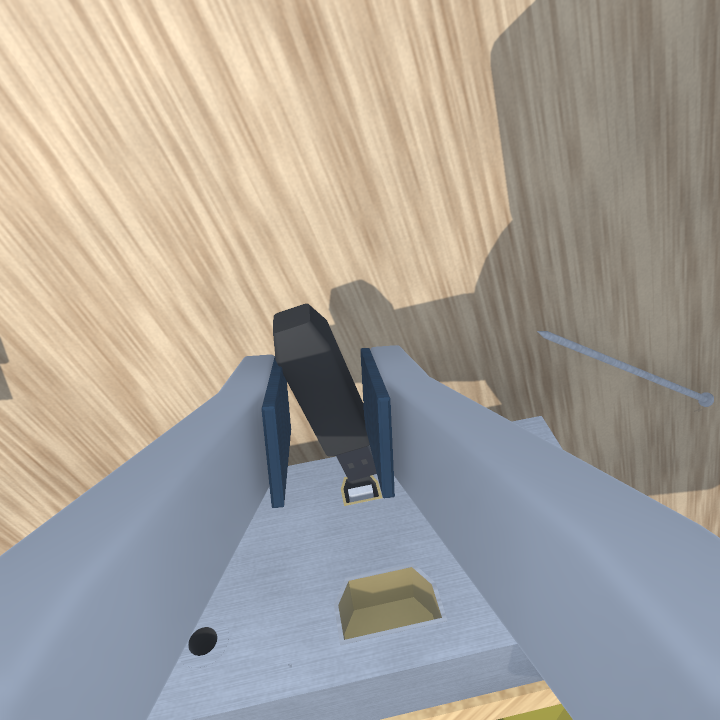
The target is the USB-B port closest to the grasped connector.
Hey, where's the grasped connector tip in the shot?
(363, 467)
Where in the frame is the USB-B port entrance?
(360, 488)
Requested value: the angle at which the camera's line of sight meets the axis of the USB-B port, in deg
39.8
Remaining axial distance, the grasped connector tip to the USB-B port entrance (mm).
8 mm
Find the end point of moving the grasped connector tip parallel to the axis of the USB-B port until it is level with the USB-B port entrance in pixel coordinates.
(365, 488)
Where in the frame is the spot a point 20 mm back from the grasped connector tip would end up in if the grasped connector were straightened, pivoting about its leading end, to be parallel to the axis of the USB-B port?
(356, 410)
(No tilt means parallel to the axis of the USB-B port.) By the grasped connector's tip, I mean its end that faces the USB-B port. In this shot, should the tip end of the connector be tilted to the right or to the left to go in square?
It should be tilted to the left.
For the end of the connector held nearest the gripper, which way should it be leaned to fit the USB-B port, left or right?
right
